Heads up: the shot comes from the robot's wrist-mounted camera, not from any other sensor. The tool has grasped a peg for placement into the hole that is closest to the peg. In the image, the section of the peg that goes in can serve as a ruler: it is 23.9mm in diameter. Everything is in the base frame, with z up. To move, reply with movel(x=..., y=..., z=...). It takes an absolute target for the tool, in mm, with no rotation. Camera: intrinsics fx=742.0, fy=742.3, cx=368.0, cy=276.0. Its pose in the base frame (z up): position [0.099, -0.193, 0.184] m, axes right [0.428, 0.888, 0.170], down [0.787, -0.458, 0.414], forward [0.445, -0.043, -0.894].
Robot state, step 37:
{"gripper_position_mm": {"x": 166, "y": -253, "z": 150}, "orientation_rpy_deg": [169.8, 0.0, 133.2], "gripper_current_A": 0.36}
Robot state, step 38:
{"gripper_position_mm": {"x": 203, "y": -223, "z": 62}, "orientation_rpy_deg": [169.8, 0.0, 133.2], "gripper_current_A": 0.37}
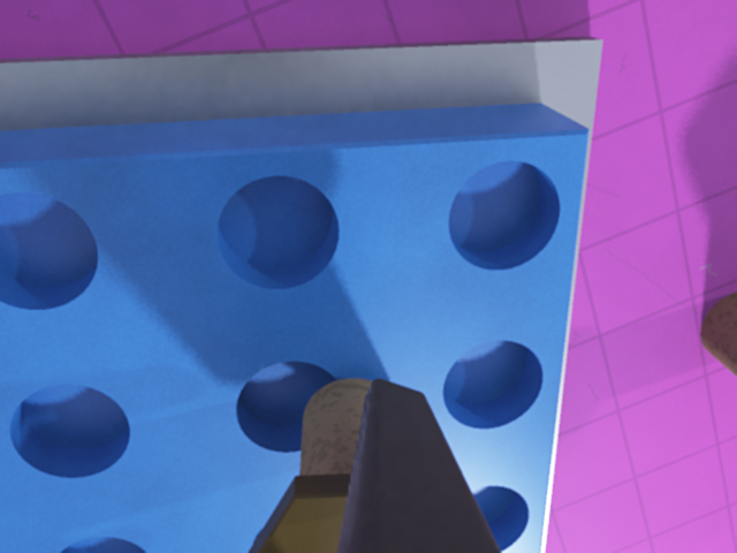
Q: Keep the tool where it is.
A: movel(x=203, y=-223, z=62)
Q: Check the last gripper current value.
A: 0.37 A
